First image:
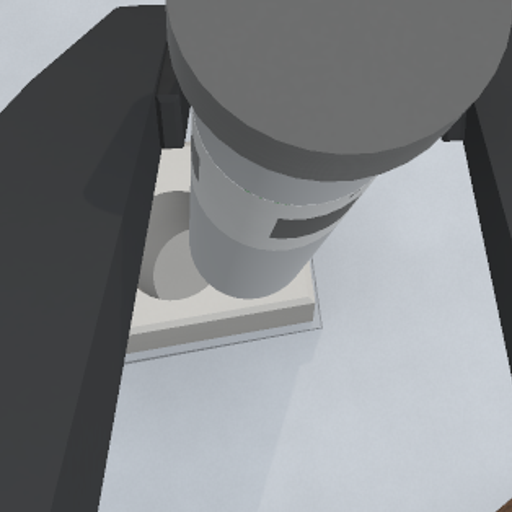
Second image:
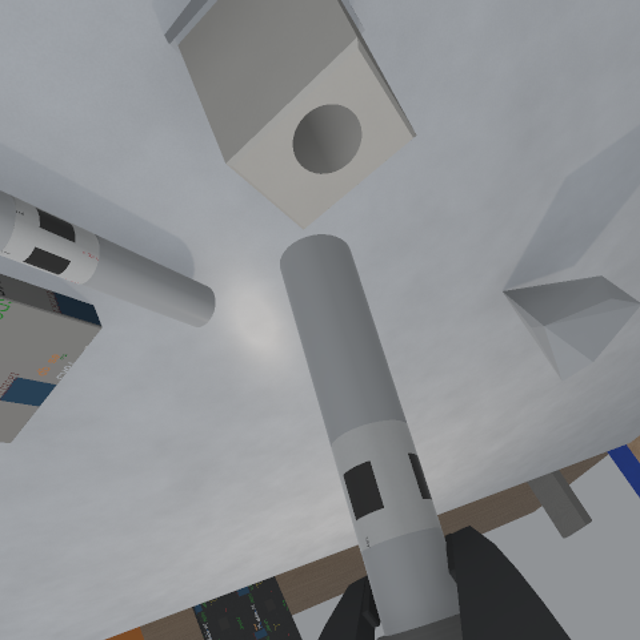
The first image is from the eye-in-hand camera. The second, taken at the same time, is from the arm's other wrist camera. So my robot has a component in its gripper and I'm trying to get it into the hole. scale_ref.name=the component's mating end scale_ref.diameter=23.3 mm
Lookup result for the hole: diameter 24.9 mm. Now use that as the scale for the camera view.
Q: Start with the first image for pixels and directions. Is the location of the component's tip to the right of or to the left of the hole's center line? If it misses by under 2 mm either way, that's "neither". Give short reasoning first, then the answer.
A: Tip at [250, 236], hole at [174, 244]
Gap along the axis ≈ 42.3 mm
Pushed straight in, it lands at [258, 263]
Its miss has a component of 85.6 px to the right
Scale that way ≈ 4.34 px/mm
Offset = 85.6 / 4.34 = 19.7 mm
=> Right

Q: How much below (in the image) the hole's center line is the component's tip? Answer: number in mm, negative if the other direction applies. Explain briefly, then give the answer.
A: Tip at [250, 236], hole at [174, 244]
Gap along the axis ≈ 42.3 mm
Pushed straight in, it lands at [258, 263]
Its miss has a component of 18.7 px toward the bottom of the picture
Scale that way ≈ 4.44 px/mm
Offset = 18.7 / 4.44 = 4.2 mm
=> 4.2

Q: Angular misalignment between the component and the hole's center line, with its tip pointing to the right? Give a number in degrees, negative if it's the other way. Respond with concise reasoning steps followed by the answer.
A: Tip at [250, 236]
50 mm back along its center line: [269, 183]
If it were straight, that would be at [233, 187]
The difference has a component of 35.5 px to the right
At about 6.78 px/mm, that's 35.5 / 6.78 = 5.2 mm
Its back end leans asin(5.2 / 50) = 6° that way, so its tip points to the left
=> -6

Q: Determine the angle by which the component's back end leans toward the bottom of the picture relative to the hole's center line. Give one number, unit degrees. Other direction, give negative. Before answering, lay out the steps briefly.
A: Tip at [250, 236]
50 mm back along its center line: [269, 183]
If it were straight, that would be at [233, 187]
The difference has a component of 4.5 px toward the top of the picture
At about 6.77 px/mm, that's 4.5 / 6.77 = 0.7 mm
Its back end leans asin(0.7 / 50) = 1° that way, so its tip points toward the bottom of the picture
=> -1

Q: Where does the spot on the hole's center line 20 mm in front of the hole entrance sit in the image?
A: [163, 231]

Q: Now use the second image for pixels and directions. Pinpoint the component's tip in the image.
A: [315, 258]

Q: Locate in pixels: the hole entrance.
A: [327, 141]

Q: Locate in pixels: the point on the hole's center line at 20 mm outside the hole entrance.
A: [348, 183]

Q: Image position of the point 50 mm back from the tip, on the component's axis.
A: [357, 397]

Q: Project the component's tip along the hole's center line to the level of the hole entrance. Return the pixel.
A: [273, 163]

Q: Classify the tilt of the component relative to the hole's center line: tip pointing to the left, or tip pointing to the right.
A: Right

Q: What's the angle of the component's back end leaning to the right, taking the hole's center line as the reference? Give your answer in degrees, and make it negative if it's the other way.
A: -6

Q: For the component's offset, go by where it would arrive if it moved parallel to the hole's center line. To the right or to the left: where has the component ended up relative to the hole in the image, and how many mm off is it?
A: To the left, 20.1 mm
